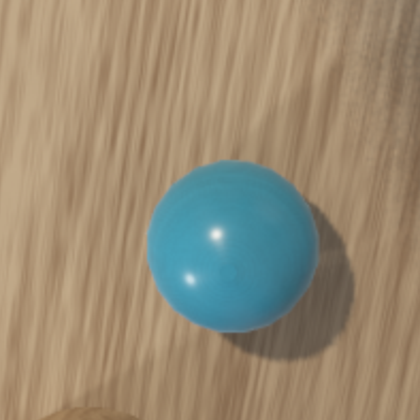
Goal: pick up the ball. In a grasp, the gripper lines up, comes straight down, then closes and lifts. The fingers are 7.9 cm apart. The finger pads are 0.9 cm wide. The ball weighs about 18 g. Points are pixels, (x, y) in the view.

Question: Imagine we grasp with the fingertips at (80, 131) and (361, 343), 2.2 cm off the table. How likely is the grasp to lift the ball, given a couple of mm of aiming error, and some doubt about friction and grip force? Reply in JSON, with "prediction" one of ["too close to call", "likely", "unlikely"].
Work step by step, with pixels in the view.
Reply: Way in: clear.
The fingers overlap it by 1.7 cm from their tips.
Width at the pads: 3.7 cm
Once gripped, the pads press on it about 10° from head-on.
Weight: about 18 g
Center of mass: (233, 246), 0.1 cm horizontally from the middle of where it's gripped
The pads can hold that.
Answer: {"prediction": "likely"}
